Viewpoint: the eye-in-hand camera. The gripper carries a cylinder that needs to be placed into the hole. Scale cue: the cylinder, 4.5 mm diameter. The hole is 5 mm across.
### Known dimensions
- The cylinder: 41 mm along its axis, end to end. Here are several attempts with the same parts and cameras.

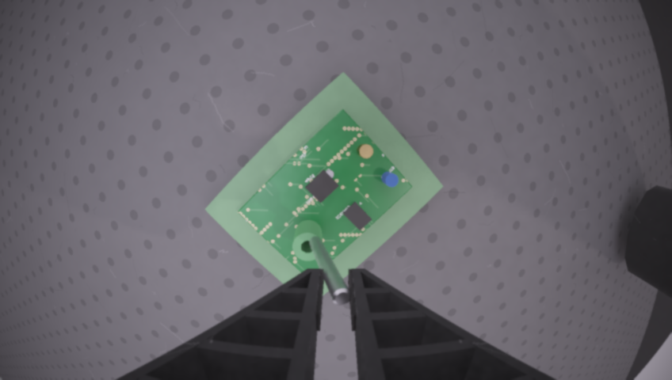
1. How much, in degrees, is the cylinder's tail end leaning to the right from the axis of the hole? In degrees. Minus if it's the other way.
+8.1

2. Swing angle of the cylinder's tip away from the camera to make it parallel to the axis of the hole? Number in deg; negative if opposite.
-2.5
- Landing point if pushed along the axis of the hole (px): (315, 239)
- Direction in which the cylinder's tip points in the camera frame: [-0.21, -0.14, 0.97]

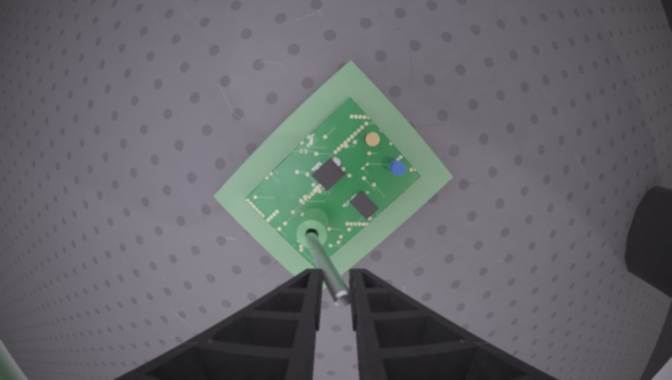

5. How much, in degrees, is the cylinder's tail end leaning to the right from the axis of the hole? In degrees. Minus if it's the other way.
+14.6

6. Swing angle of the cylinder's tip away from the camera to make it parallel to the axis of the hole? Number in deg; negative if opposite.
-4.1
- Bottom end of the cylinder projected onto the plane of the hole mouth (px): (311, 234)
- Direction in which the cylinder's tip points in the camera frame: [-0.26, -0.19, 0.95]

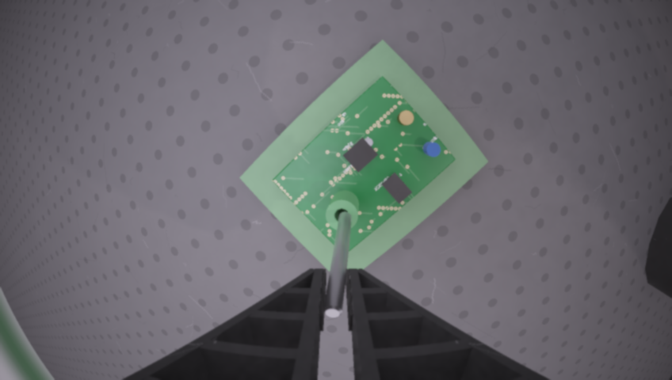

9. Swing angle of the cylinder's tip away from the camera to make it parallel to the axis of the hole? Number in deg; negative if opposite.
+16.1
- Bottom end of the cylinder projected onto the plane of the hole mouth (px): (345, 215)
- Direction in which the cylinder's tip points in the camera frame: [0.10, -0.47, 0.88]

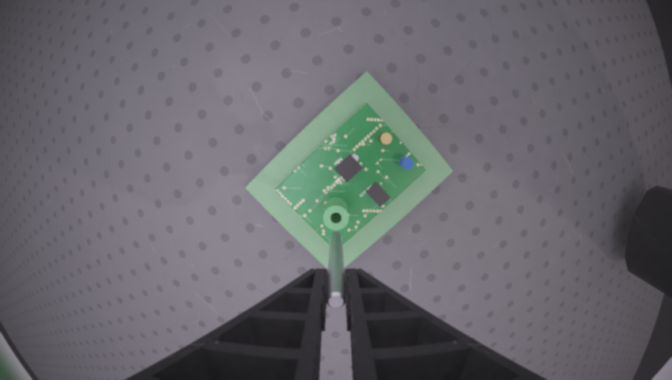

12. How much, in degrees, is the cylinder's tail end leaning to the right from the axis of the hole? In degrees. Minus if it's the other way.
0.0

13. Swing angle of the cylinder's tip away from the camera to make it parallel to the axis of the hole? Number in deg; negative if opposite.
0.0
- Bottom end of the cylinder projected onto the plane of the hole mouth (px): (335, 218)
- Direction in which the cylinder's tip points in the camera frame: [0.00, -0.19, 0.98]

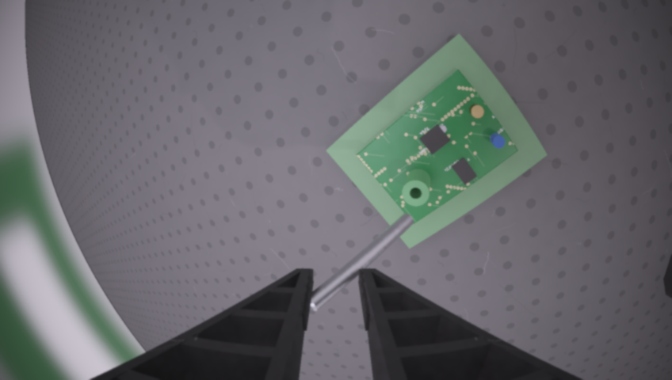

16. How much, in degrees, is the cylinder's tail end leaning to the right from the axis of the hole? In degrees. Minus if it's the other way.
-25.1

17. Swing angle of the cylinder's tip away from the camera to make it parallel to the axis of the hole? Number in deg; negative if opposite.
+18.9
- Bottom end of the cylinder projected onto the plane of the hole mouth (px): (416, 188)
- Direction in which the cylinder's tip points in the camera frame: [0.71, -0.47, 0.52]

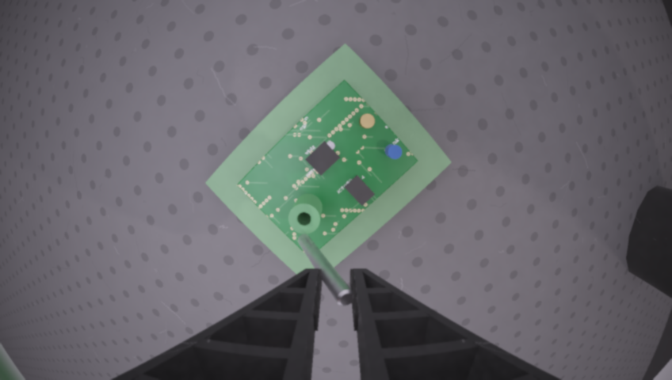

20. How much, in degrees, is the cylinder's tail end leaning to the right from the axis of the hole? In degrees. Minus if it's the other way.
+18.3

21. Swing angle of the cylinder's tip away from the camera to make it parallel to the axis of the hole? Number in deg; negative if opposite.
-7.3
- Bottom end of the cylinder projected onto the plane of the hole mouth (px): (304, 237)
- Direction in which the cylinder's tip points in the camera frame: [-0.34, -0.17, 0.93]

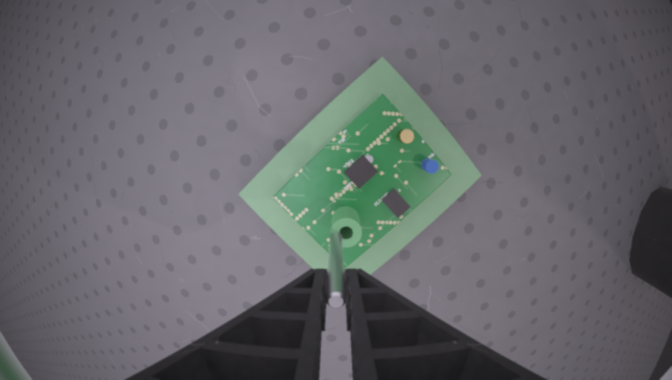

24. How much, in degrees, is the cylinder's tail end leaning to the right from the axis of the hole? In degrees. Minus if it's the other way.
+1.1

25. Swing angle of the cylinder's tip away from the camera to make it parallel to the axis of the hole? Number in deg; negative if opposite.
+0.1
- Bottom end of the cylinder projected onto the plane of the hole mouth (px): (336, 236)
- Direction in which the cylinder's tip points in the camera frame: [0.00, -0.19, 0.98]
